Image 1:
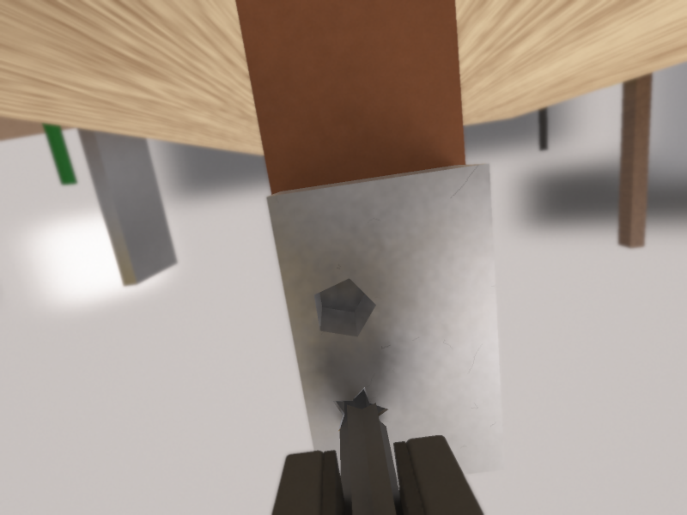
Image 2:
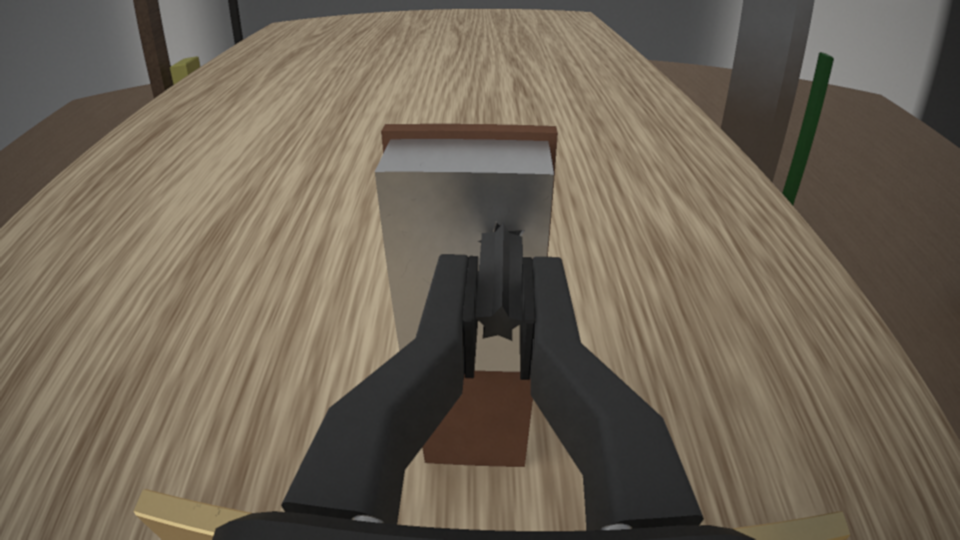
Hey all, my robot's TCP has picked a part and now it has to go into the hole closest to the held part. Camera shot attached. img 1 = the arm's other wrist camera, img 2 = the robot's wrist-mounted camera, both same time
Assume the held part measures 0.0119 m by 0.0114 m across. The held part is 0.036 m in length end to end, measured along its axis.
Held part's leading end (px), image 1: (362, 421)
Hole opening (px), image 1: (359, 413)
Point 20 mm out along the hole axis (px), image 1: (365, 476)
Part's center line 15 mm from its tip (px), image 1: (367, 467)
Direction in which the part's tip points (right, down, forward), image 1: [0.00, -0.23, 0.97]
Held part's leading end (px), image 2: (501, 240)
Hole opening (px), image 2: (503, 241)
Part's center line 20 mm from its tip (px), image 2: (500, 283)
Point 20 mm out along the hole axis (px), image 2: (502, 284)
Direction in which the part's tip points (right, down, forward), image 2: [0.05, -0.61, 0.79]
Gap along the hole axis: 1.3 mm
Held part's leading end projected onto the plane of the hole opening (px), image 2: (501, 237)
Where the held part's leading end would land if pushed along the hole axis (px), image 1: (362, 417)
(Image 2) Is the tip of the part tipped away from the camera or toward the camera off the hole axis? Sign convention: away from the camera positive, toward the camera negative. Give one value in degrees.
0
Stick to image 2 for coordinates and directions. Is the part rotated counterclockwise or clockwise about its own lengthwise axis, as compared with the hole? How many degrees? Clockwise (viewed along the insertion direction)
22 degrees clockwise
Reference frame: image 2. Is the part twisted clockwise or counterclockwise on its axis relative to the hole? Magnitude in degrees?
22 degrees clockwise
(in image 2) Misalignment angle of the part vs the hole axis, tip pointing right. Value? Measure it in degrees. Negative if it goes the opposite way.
0
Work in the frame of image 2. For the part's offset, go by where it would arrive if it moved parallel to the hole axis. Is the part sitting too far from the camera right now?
No
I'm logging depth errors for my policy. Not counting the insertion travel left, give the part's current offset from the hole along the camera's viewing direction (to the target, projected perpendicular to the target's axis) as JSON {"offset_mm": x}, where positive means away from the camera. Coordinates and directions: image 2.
{"offset_mm": -1.4}
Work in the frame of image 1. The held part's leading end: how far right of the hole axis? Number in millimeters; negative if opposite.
0.6
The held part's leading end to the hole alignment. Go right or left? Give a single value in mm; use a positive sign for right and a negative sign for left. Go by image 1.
-0.6
